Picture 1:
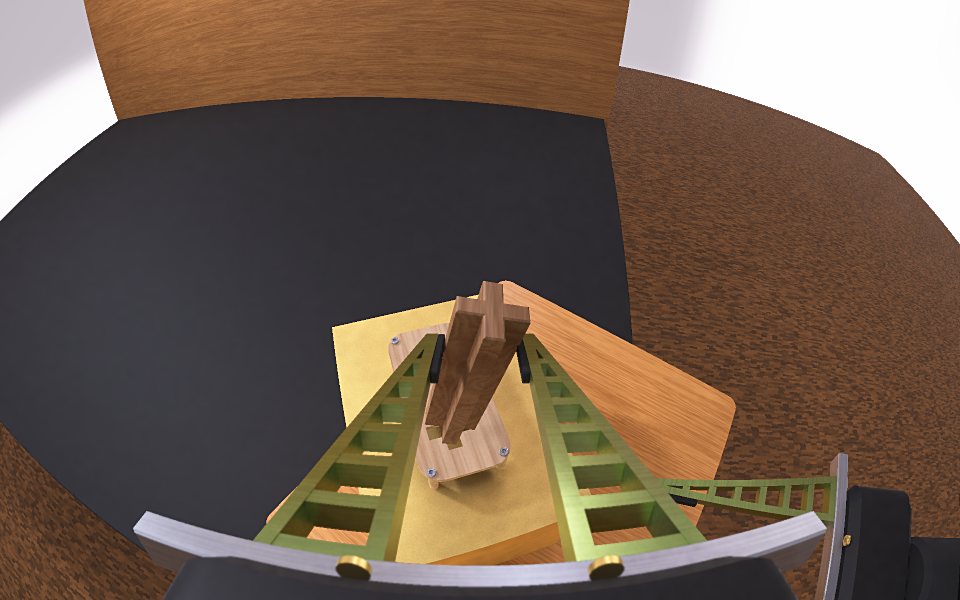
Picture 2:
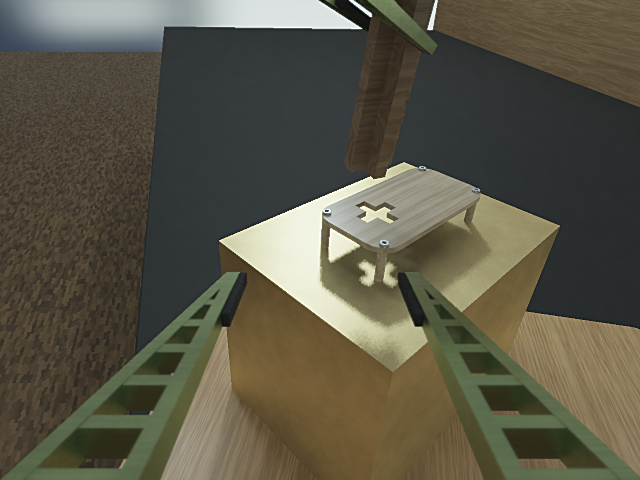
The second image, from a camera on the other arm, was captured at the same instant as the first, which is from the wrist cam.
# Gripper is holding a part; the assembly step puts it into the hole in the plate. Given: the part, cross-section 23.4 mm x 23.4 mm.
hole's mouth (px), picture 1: (449, 428)
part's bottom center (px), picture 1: (449, 421)
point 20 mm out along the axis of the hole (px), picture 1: (448, 411)
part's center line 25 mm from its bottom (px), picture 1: (459, 397)
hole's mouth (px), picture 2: (376, 211)
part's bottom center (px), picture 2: (367, 165)
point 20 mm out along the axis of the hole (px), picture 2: (381, 178)
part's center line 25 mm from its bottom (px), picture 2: (377, 120)
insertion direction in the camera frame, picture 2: [-0.05, 0.83, 0.55]
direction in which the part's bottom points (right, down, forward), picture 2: [-0.12, 0.72, 0.69]
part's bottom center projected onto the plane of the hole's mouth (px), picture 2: (361, 216)
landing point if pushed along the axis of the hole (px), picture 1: (451, 445)
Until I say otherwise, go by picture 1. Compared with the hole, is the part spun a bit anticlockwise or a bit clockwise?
clockwise
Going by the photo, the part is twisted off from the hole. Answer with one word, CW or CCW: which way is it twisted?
CW
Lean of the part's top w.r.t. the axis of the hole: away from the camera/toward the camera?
toward
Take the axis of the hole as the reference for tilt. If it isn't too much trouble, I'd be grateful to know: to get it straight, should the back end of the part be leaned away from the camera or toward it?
Away
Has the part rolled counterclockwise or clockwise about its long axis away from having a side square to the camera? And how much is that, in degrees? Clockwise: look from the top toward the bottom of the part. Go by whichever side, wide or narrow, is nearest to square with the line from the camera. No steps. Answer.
17° counterclockwise
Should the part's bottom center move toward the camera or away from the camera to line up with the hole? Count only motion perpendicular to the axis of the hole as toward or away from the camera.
away
